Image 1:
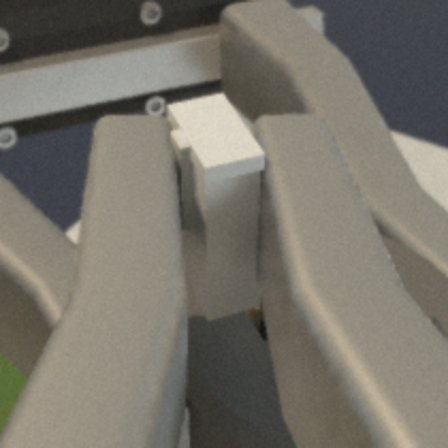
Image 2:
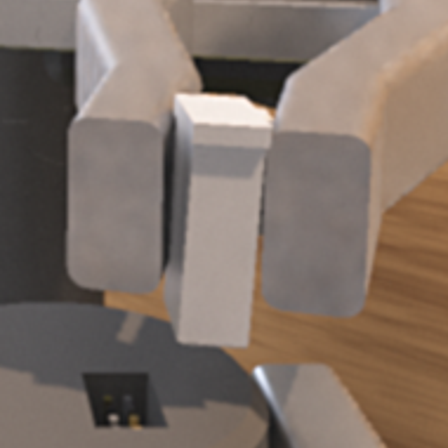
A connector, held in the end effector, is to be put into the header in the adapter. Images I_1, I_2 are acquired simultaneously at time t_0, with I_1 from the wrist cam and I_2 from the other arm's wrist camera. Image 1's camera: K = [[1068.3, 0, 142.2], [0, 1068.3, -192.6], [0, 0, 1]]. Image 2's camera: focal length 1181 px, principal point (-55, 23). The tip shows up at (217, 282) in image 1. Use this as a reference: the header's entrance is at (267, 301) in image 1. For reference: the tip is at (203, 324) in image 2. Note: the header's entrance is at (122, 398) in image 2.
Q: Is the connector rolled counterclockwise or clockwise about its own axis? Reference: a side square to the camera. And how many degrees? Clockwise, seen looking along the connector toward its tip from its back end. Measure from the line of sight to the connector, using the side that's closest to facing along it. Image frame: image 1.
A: 21° counterclockwise
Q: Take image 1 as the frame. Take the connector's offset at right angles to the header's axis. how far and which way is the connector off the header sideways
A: 6 mm left
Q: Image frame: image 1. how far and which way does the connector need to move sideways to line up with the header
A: 6 mm right
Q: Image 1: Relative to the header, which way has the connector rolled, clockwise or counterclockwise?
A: Clockwise
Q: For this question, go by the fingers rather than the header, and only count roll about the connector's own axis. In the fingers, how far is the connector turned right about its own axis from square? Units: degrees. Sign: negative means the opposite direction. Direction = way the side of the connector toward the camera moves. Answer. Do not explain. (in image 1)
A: 16
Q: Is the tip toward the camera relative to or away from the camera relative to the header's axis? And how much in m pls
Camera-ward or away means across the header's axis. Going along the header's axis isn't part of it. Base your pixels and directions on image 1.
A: 0.005 m toward
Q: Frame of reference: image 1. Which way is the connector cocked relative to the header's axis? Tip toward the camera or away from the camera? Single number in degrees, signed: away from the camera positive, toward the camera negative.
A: 2
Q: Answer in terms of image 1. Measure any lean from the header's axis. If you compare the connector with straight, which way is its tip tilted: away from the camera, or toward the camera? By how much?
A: Away from the camera, 2 degrees
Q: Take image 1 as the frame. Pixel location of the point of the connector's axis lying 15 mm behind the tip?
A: (215, 177)
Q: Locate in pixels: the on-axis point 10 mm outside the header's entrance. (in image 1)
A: (270, 234)
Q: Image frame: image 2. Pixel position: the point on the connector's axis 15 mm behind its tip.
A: (215, 176)
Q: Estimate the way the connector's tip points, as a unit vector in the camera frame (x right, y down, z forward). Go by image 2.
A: [-0.05, 0.99, 0.15]
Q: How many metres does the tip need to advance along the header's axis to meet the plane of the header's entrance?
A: 0.007 m
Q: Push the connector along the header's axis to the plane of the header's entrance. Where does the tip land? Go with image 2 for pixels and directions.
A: (200, 389)
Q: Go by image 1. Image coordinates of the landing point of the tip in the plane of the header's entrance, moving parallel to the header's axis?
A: (216, 329)
